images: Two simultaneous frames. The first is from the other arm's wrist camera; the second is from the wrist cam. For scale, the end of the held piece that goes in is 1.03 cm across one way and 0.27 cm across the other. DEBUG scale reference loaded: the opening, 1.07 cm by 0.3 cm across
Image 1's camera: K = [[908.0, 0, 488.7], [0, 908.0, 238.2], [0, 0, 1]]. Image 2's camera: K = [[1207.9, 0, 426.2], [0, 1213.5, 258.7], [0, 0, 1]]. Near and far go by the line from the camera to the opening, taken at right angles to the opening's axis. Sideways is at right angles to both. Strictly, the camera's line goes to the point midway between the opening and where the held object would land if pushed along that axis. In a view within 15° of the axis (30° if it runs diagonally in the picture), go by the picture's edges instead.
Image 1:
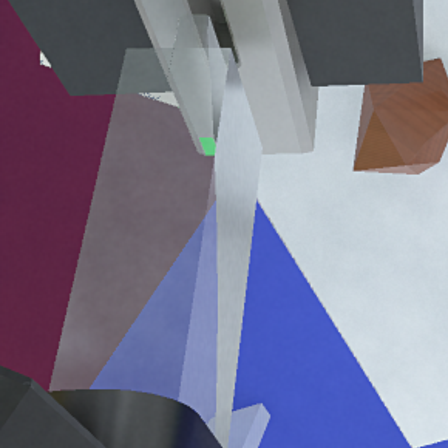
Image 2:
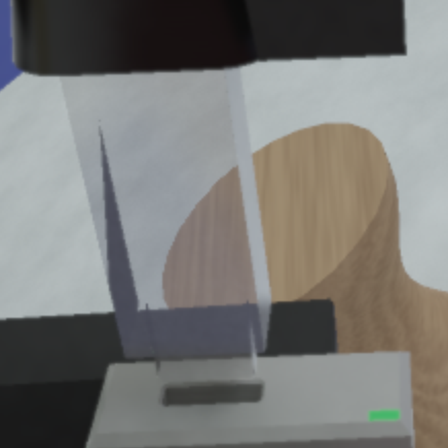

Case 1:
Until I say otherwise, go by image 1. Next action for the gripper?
It's lined up and straight, so push it straight in.
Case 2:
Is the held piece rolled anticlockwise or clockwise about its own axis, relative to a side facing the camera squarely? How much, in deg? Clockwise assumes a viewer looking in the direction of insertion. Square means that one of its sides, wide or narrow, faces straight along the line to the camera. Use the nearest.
Anticlockwise, 19°
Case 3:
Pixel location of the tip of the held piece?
(207, 52)
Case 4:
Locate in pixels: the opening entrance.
(211, 28)
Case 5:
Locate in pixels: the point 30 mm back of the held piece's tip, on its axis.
(159, 345)
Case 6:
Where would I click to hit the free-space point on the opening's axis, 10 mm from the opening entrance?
(198, 110)
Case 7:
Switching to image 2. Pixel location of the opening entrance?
(212, 392)
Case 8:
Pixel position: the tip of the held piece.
(208, 371)
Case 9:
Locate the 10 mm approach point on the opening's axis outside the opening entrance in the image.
(198, 320)
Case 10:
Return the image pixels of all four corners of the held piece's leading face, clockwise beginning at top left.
(164, 365), (255, 361), (253, 377), (160, 381)
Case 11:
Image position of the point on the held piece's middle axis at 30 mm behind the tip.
(163, 124)
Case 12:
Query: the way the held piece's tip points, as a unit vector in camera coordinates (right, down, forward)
[0.03, 0.81, 0.59]
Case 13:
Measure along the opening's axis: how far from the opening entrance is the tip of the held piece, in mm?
3.0 mm
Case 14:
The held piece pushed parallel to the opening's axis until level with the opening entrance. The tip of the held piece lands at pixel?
(212, 392)
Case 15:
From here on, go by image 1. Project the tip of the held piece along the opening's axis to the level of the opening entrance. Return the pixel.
(211, 28)
